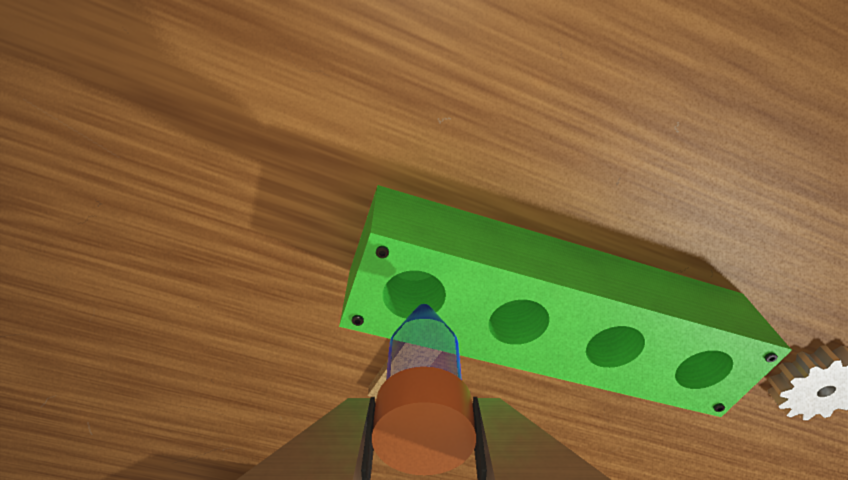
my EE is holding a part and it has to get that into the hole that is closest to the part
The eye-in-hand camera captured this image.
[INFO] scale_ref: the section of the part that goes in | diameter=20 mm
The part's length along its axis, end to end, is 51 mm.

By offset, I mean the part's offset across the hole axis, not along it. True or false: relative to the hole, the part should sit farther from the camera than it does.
True
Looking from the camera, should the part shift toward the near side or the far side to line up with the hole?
Far side
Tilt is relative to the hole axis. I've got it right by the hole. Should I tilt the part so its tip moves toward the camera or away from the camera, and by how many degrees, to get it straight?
Tip toward the camera, 6°
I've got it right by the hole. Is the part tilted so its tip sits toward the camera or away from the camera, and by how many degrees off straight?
Tip away from the camera, 6°
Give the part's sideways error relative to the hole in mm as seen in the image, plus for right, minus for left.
+3.2 mm
